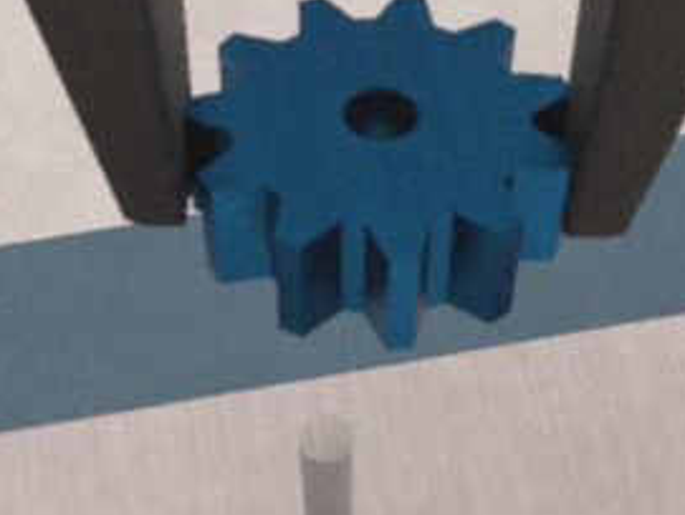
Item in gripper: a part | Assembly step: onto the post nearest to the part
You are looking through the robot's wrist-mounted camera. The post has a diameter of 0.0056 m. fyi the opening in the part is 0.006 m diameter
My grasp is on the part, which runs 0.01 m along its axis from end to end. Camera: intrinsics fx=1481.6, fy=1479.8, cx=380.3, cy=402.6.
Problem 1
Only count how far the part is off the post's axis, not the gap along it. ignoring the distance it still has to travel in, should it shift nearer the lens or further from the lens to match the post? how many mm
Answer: nearer the lens, 5 mm
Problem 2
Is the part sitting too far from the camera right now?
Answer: Yes
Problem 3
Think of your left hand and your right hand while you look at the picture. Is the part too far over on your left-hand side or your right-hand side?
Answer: It's too far over on the right-hand side.
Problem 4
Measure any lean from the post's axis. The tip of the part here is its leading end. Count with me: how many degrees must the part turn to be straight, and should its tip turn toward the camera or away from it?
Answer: 12 degrees, away from the camera.
